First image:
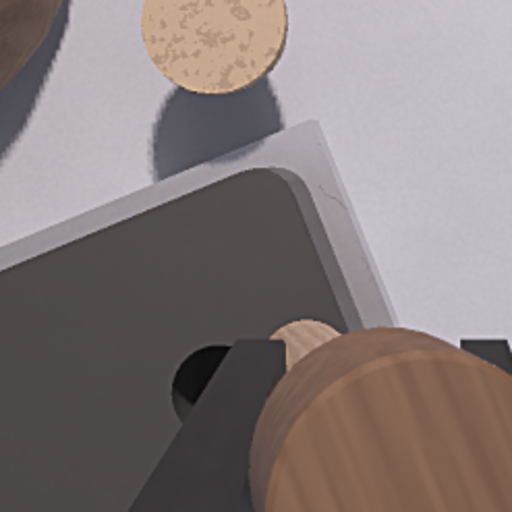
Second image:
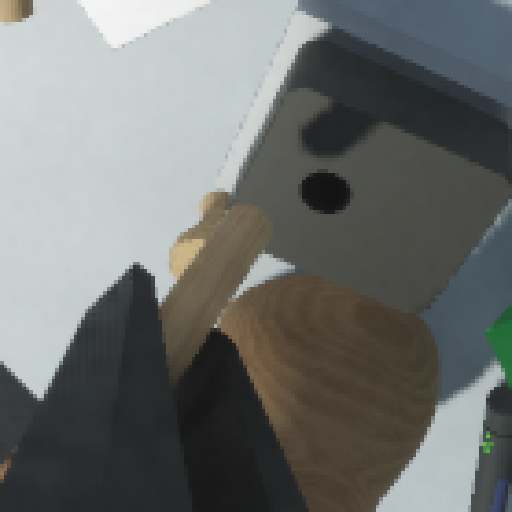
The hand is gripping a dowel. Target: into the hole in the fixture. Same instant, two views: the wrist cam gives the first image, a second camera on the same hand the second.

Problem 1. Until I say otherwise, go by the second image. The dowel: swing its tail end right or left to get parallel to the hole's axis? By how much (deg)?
Right, 10 degrees
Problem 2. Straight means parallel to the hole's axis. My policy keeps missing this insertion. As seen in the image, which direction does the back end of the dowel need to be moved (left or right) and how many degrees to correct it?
Right, 10 degrees
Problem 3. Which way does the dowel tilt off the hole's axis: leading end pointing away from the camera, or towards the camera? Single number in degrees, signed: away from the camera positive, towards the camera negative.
4
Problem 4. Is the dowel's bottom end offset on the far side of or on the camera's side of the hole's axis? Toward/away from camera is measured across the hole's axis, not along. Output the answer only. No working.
Camera's side
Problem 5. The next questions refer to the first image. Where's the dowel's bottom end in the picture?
[305, 367]
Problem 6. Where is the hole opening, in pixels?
[217, 392]
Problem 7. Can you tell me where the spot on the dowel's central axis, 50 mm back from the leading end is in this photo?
[357, 431]
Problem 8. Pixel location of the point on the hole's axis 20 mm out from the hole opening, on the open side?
[191, 419]
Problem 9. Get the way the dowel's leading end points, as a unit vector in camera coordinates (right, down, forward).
[-0.19, 0.13, 0.97]
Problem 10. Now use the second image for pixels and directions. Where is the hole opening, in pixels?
[325, 192]
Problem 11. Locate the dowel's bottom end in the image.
[248, 225]
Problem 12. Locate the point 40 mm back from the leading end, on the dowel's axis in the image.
[171, 338]
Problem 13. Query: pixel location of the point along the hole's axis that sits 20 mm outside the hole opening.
[312, 249]
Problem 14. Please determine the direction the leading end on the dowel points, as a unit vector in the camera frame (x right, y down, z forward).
[0.42, -0.44, 0.79]
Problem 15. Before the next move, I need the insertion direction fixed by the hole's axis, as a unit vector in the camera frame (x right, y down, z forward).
[0.27, -0.55, 0.79]
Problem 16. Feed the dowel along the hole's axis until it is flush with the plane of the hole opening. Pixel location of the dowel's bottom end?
[266, 168]
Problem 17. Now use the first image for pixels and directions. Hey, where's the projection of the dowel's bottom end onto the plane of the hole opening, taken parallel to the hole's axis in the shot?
[320, 345]
